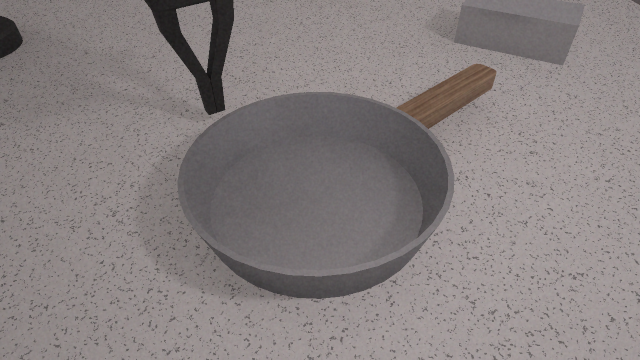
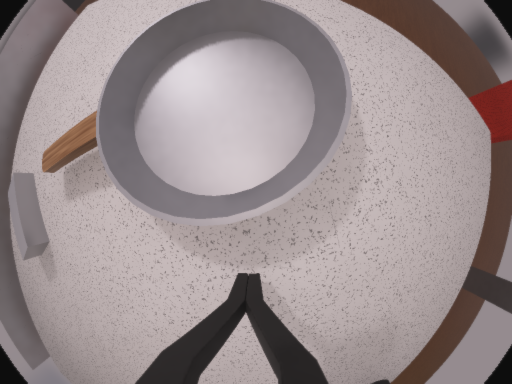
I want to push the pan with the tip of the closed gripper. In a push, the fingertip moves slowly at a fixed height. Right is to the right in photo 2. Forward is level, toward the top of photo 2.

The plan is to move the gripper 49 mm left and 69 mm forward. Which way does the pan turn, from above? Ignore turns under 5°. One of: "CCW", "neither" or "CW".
CW

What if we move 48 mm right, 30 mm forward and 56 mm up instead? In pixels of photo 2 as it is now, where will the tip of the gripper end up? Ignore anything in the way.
(373, 269)

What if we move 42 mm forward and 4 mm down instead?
(248, 215)

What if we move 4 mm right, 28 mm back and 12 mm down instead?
(255, 303)

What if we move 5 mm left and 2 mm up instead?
(240, 280)

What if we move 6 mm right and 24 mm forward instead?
(257, 244)
